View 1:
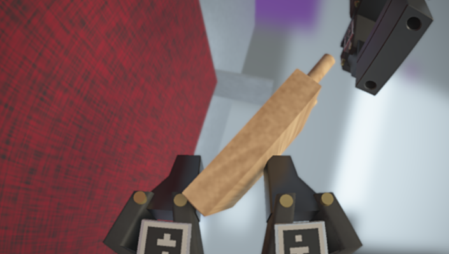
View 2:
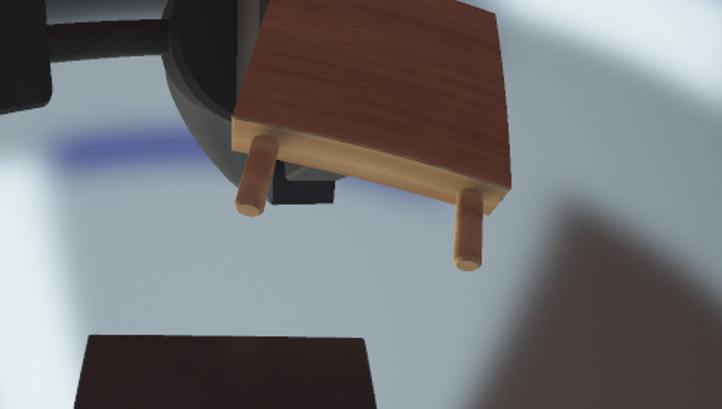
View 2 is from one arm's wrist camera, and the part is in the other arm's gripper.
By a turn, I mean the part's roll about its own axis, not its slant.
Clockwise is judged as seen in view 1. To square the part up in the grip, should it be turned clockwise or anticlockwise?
clockwise

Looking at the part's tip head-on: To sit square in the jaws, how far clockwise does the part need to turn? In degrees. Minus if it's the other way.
-12

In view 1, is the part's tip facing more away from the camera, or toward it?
away
